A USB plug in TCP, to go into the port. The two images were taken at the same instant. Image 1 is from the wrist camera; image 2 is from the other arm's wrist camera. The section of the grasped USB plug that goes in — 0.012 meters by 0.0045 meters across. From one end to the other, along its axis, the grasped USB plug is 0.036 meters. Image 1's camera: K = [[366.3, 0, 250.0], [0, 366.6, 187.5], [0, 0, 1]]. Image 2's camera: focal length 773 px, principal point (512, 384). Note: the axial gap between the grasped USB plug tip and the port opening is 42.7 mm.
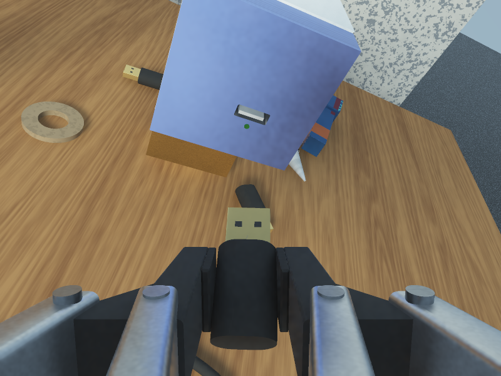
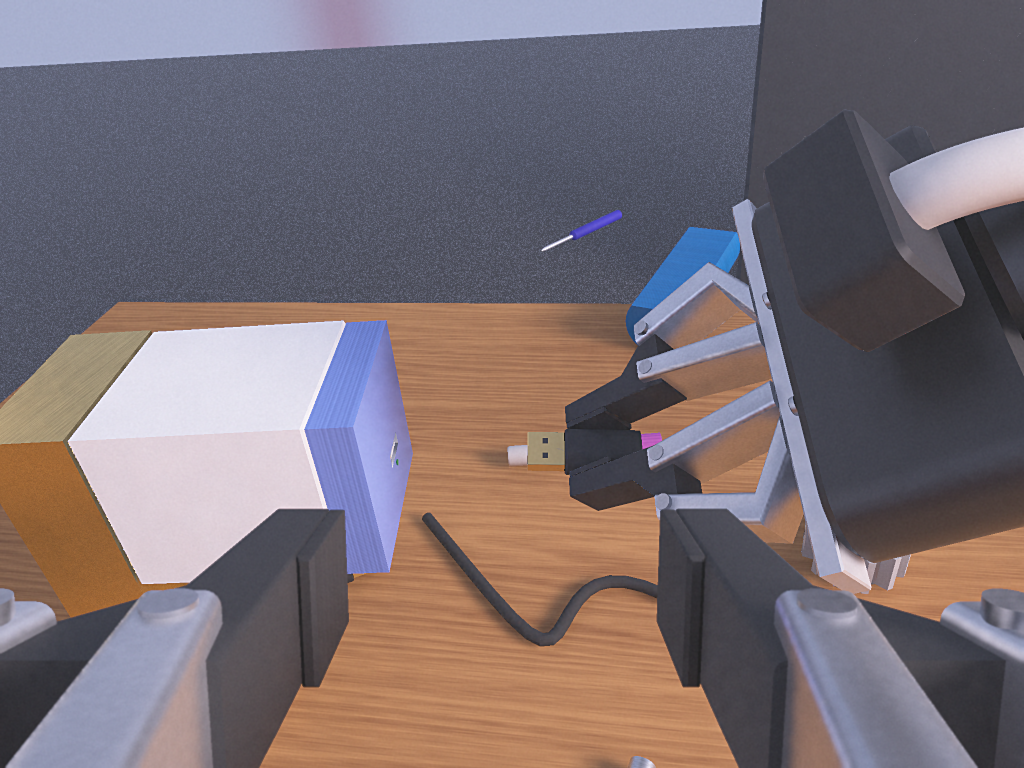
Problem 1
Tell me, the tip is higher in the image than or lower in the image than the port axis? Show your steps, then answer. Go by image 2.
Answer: Tip at (527, 451), port at (394, 449)
Gap along the axis ≈ 42.7 mm
Pushed straight in, it lands at (396, 457)
Its miss has a component of 7.8 px down in the image
Scale that way ≈ 3.11 px/mm
Offset = 7.8 / 3.11 = 2.5 mm
So: Lower
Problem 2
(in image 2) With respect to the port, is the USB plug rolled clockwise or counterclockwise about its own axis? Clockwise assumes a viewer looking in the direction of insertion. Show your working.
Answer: Across its tip, its midline runs from (527, 467) to (527, 434)
Matched to the port, that would run from (527, 463) to (527, 439)
So it's rolled about 22° counterclockwise
So: Counterclockwise
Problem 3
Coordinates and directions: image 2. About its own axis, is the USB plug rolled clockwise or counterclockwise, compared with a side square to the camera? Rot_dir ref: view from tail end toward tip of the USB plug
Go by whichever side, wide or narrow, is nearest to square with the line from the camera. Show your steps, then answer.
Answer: Across its tip, its midline runs from (527, 467) to (527, 434)
Square to the camera, that would run from (527, 469) to (527, 432)
So it's rolled about 29° clockwise
So: Clockwise
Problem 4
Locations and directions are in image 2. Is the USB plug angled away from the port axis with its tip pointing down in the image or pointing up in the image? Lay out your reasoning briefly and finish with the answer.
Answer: Tip at (527, 451)
30 mm back along its center line: (621, 452)
If it were straight, that would be at (621, 446)
The difference has a component of 6.2 px down in the image
At about 3.15 px/mm, that's 6.2 / 3.15 = 2.0 mm
Its tail end leans asin(2.0 / 30) = 4° that way, so its tip points up in the image
So: Up
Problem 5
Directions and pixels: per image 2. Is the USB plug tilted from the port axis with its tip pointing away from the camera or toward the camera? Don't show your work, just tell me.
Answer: Toward
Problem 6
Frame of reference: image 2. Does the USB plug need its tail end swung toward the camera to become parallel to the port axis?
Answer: Yes
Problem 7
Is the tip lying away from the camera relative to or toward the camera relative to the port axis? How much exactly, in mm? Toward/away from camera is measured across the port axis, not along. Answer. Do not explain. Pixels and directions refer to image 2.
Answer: 2.4 mm away
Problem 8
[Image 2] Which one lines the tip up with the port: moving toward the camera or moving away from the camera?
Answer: Toward
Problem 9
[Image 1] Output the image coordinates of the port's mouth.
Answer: (252, 115)
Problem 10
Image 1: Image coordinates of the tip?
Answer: (248, 211)
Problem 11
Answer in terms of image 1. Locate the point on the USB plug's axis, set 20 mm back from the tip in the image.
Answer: (246, 276)
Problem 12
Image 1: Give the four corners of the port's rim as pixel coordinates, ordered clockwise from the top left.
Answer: (238, 104), (270, 115), (265, 125), (233, 114)
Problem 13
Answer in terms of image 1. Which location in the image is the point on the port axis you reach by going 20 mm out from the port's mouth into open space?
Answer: (252, 151)
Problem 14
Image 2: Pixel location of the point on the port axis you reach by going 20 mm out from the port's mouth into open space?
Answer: (455, 446)
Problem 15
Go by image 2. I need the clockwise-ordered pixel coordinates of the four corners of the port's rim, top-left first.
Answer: (395, 431), (398, 443), (392, 468), (389, 456)
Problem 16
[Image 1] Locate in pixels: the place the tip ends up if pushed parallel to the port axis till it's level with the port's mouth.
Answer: (249, 122)
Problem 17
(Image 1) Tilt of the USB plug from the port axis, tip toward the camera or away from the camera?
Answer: Toward
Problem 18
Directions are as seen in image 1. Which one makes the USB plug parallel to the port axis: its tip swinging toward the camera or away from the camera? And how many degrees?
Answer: 5 degrees away
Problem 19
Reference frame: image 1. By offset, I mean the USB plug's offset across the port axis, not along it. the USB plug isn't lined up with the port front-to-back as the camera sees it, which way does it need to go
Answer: forward, toward the camera
